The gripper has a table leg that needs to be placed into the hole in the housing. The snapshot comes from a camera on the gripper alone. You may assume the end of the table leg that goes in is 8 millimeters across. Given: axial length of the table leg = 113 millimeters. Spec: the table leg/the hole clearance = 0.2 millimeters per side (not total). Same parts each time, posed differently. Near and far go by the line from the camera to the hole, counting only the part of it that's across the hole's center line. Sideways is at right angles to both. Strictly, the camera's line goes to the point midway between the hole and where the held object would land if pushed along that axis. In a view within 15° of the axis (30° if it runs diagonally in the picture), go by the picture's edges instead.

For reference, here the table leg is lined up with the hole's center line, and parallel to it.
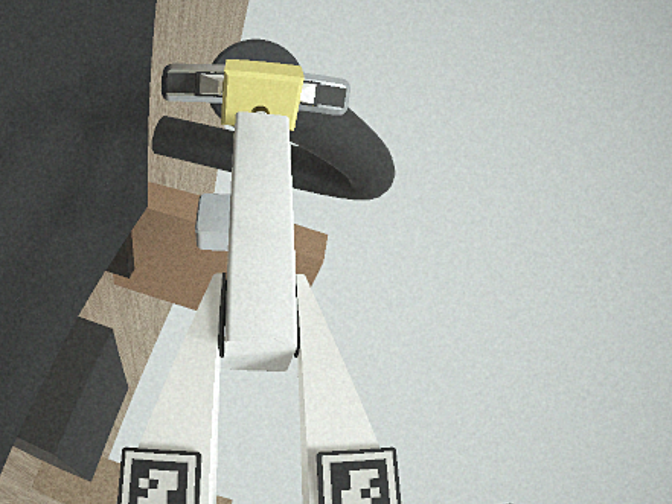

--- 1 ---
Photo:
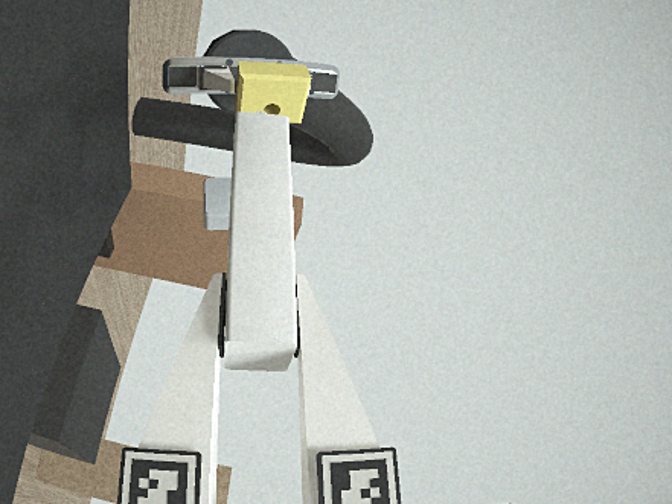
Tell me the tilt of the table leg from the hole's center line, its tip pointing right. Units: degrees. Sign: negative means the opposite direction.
+4.7

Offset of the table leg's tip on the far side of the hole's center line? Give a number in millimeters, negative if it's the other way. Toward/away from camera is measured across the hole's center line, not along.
-11.2

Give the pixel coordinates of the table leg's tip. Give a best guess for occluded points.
[260, 118]

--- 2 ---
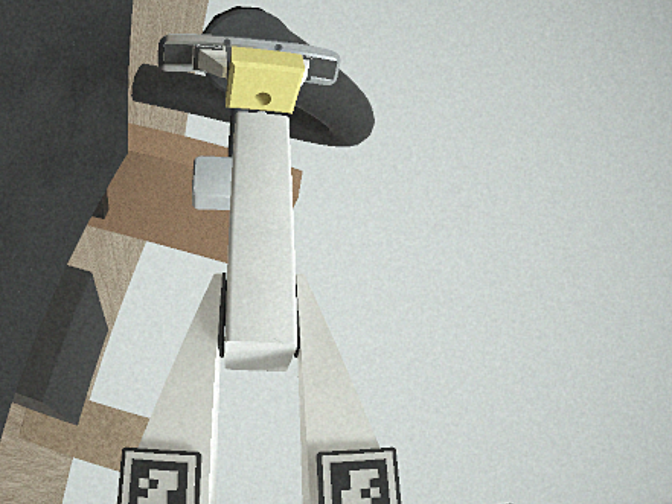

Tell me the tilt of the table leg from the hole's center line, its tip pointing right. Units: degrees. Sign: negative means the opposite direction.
+2.1

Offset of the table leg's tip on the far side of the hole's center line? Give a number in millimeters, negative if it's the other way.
-5.1

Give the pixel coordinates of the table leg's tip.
[260, 118]

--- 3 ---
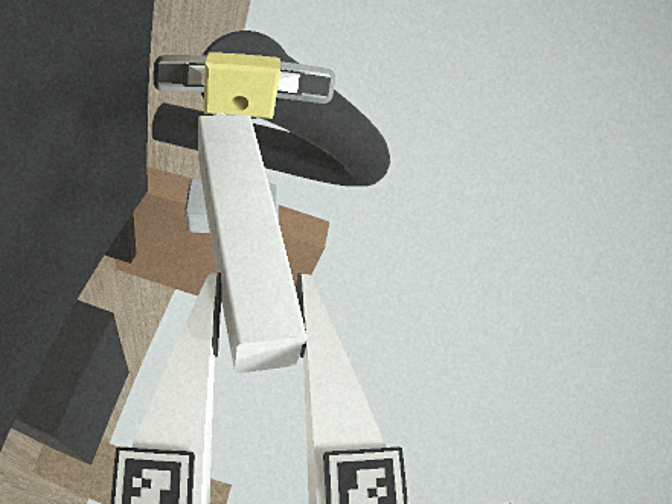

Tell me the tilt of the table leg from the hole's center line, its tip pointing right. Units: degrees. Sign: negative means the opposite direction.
-10.5

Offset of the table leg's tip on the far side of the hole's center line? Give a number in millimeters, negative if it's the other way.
-0.5

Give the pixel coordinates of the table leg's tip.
[220, 120]

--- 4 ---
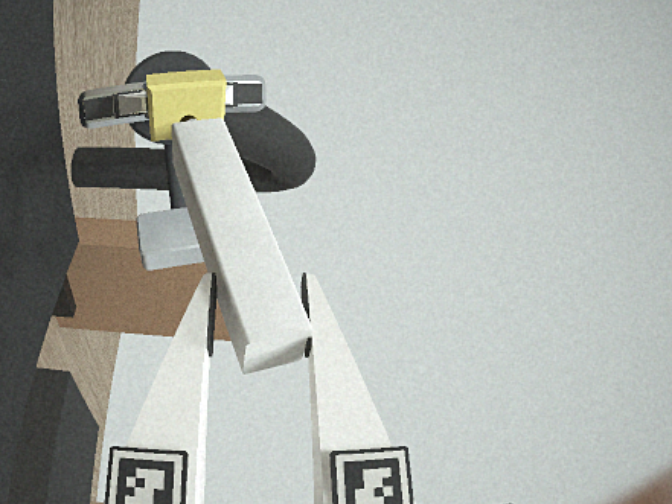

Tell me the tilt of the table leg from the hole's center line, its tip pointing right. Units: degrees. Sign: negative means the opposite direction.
-2.2

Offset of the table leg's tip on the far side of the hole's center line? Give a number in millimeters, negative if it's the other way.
-0.7

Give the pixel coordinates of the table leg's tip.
[191, 126]

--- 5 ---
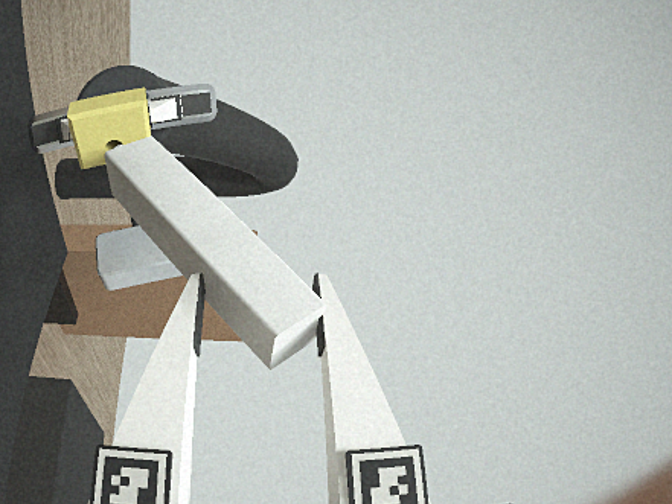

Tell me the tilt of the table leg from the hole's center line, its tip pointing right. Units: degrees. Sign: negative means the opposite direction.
-20.5

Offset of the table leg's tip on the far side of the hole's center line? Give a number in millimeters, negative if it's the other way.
-0.6

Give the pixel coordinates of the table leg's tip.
[119, 152]

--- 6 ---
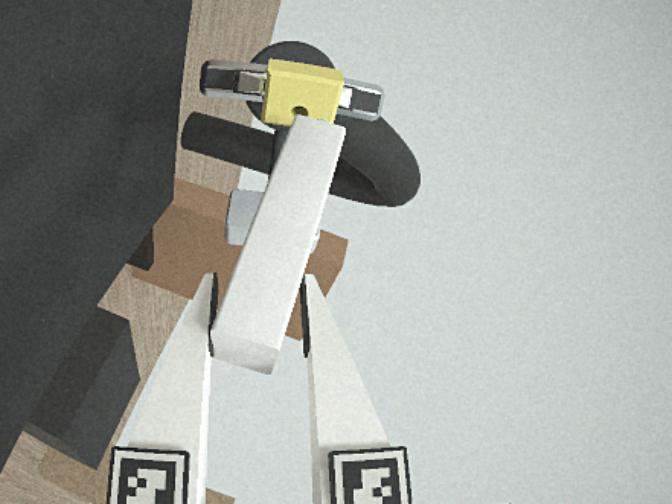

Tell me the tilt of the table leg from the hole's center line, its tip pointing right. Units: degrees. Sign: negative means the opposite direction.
+11.4

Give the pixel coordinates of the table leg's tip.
[321, 125]

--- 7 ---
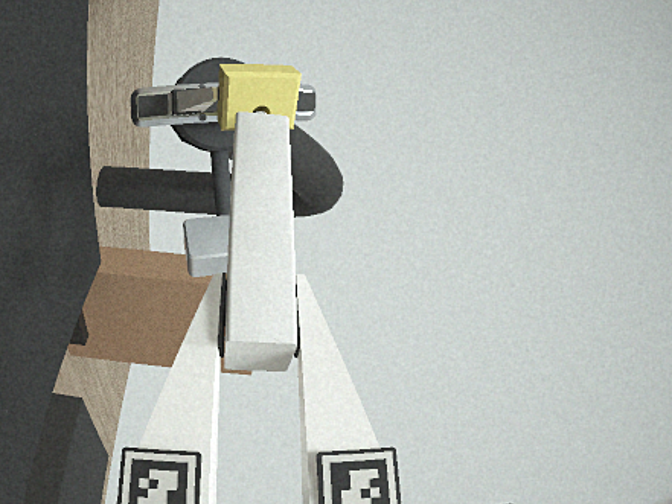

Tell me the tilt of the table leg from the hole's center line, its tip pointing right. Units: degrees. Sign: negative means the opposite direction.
+15.1

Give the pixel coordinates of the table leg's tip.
[260, 118]
